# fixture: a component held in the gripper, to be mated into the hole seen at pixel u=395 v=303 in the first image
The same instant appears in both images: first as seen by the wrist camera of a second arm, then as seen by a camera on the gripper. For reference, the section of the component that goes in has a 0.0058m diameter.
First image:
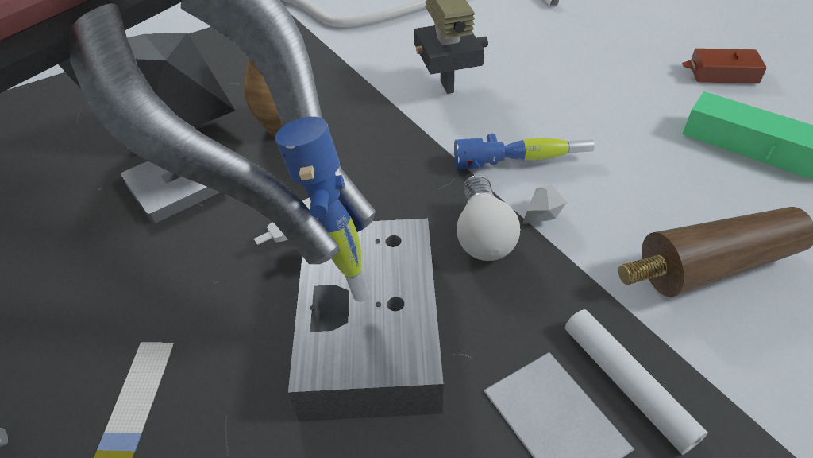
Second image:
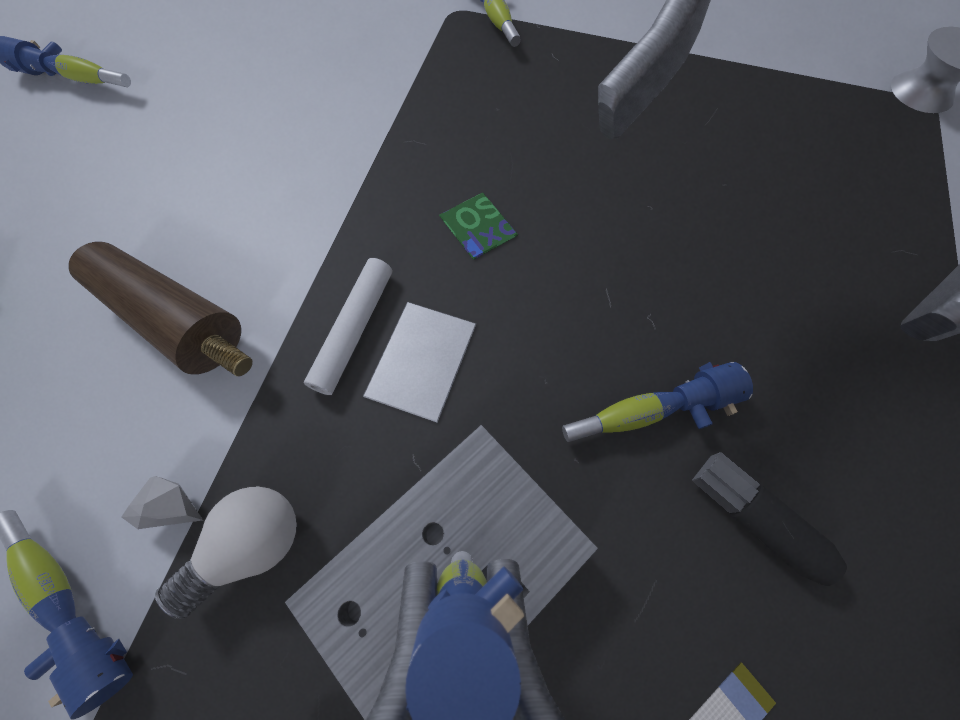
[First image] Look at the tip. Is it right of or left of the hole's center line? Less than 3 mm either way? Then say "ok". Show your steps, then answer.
Tip at [361, 295], hole at [395, 303]
Gap along the axis ≈ 7.4 mm
Pushed straight in, it lands at [363, 308]
Its miss has a component of 32.4 px left
Scale that way ≈ 2.89 px/mm
Offset = 32.4 / 2.89 = 11.2 mm
Final answer: left

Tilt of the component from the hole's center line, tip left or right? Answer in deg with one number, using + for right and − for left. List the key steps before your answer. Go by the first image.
Tip at [361, 295]
50 mm back along its center line: [318, 177]
If it were straight, that would be at [346, 185]
The difference has a component of 27.9 px left
At about 3.61 px/mm, that's 27.9 / 3.61 = 7.7 mm
Its rear end leans asin(7.7 / 50) = 9° that way, so its tip points right
Final answer: 9

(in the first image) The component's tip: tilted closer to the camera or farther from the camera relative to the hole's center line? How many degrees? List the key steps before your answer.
Tip at [361, 295]
50 mm back along its center line: [318, 177]
If it were straight, that would be at [346, 185]
The difference has a component of 13.8 px farther from the camera
At about 2.39 px/mm, that's 13.8 / 2.39 = 5.8 mm
Its rear end leans asin(5.8 / 50) = 7° that way, so its tip points closer to the camera
Final answer: closer, 7°

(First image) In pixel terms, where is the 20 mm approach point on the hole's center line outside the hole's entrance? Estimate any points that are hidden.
[392, 266]

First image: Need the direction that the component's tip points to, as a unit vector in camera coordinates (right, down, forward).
[0.20, 0.74, 0.64]

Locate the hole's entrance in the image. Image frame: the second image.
[433, 533]

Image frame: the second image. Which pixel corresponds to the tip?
[462, 562]

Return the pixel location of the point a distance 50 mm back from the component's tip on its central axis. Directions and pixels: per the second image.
[462, 636]

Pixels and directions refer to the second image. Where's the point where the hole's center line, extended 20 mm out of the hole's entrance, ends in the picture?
[425, 531]

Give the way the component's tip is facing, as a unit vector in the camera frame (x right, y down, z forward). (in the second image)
[-0.04, 0.20, 0.98]

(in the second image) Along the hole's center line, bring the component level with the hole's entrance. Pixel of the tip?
[462, 561]

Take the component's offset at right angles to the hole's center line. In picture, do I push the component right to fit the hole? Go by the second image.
No

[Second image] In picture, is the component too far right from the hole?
Yes
